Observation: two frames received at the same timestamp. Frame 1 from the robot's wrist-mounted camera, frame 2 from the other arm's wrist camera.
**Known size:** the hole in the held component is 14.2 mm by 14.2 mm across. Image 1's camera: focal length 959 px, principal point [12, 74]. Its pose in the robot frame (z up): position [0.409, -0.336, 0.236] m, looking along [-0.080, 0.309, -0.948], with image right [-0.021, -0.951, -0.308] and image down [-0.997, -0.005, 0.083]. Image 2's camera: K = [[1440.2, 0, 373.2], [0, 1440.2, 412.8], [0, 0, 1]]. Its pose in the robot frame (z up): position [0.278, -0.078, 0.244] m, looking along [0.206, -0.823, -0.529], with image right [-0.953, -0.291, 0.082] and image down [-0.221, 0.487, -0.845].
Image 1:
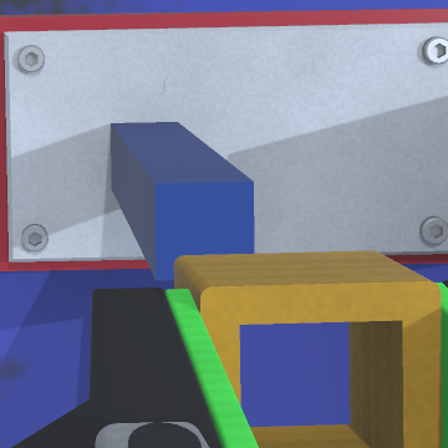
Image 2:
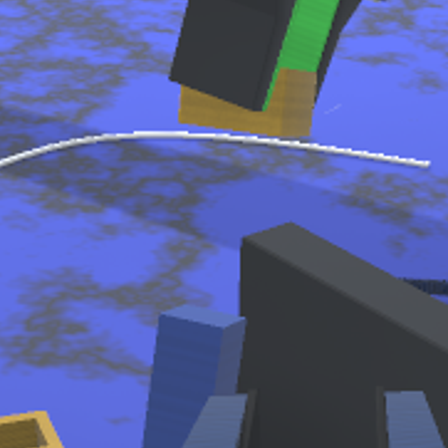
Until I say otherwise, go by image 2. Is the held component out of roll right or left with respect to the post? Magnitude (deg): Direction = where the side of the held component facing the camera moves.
0°

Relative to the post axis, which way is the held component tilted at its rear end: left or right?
Left

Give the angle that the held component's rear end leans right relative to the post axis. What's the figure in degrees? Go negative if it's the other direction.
-2

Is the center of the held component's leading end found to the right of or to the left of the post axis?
Right

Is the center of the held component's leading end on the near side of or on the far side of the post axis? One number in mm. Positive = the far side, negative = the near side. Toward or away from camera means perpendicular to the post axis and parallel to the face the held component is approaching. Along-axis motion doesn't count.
-1

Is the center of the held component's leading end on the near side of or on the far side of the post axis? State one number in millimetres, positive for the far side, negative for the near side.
-1

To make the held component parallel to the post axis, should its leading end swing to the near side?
No

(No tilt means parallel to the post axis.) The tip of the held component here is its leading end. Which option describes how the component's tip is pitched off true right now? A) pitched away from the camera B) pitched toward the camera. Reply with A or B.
B
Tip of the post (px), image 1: [204, 231]
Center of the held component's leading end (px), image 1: [278, 356]
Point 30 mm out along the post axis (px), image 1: [258, 298]
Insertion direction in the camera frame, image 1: [0.01, -0.08, 1.00]
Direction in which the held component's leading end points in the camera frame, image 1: [-0.02, -0.03, 1.00]
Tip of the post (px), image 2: [203, 315]
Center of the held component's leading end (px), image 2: [245, 129]
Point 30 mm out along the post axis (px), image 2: [224, 169]
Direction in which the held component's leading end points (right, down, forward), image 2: [-0.12, 0.97, 0.22]
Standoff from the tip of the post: 39 mm
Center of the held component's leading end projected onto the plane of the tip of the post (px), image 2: [218, 318]
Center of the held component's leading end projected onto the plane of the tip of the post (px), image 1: [204, 253]
